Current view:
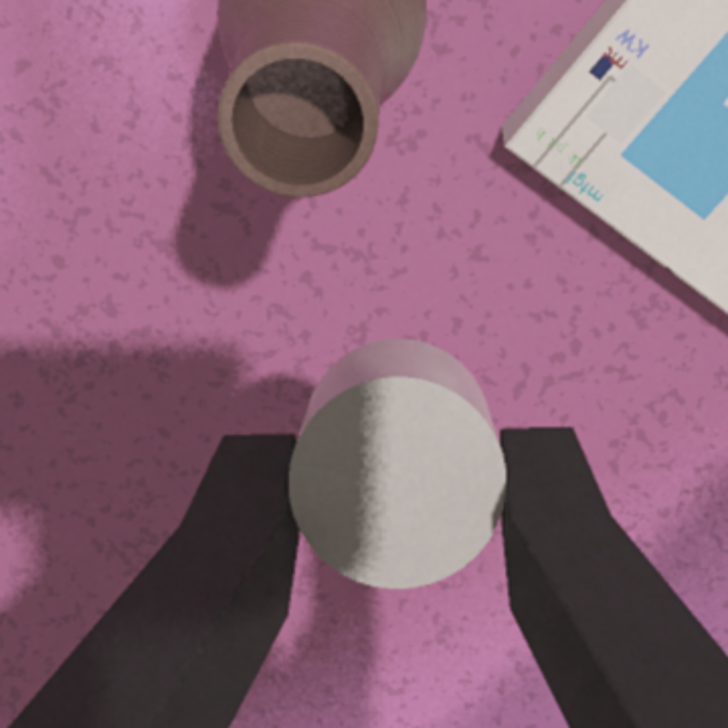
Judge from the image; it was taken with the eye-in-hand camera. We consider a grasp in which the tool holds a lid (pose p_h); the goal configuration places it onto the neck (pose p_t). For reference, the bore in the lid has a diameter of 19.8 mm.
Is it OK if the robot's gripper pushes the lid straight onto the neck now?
No. Swing the lid's rear end 18.3 degrees away from the viewer, pivoting on its leading end. Move the lid 15.4 mm to the left and 36.3 mm toward the viewer. Then push it straight on.
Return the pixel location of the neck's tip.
(298, 123)
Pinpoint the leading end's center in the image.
(397, 429)
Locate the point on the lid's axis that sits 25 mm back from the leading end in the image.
(397, 477)
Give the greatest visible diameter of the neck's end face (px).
162 px
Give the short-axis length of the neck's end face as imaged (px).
153 px
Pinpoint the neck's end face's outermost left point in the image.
(217, 114)
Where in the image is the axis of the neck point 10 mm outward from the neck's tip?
(291, 152)
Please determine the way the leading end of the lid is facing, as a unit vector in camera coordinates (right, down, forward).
[-0.03, -0.17, 0.98]
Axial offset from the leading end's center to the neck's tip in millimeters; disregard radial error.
5.6 mm
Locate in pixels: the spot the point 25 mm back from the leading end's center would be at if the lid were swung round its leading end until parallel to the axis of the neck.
(395, 544)
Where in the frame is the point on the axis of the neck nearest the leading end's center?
(294, 139)
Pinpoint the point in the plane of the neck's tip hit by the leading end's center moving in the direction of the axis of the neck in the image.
(398, 407)
